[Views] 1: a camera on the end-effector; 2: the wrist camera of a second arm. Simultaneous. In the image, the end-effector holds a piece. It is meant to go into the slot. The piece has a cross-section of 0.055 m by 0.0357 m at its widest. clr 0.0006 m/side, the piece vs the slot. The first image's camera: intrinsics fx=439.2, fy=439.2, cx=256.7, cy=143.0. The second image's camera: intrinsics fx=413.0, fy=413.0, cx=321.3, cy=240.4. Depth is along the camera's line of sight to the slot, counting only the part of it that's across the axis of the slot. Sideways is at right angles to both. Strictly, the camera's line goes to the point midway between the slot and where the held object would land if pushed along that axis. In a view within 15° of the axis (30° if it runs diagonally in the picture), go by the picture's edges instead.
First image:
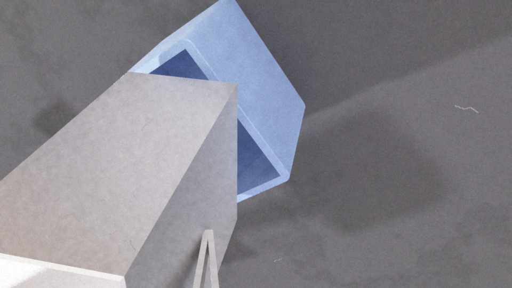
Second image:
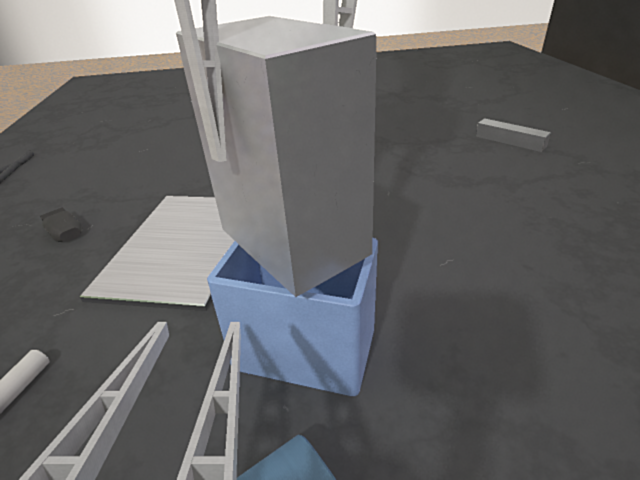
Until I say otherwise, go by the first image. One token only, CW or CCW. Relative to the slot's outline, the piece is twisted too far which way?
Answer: CW
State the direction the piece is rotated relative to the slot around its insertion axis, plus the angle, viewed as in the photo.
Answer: clockwise, 36°
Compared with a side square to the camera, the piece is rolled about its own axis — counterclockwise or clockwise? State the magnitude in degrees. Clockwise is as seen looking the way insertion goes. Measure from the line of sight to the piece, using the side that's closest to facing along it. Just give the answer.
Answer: counterclockwise, 29 degrees
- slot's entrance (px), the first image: [196, 138]
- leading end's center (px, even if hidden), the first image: [187, 150]
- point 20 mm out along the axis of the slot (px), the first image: [177, 169]
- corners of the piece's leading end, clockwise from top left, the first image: [131, 72], [236, 84], [235, 217], [148, 203]
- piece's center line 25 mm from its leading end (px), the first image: [159, 194]
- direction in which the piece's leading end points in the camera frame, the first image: [0.20, -0.52, 0.83]
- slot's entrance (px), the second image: [295, 258]
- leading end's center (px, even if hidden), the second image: [293, 242]
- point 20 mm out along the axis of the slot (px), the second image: [291, 218]
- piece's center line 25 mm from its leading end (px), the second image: [286, 188]
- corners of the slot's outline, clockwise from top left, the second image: [251, 226], [370, 241], [352, 299], [214, 277]
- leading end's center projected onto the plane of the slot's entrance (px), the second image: [295, 258]
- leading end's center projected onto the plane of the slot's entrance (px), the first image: [195, 137]
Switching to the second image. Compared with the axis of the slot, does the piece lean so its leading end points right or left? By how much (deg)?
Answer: right, 1 degree
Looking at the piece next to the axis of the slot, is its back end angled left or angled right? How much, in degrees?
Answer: left, 1 degree
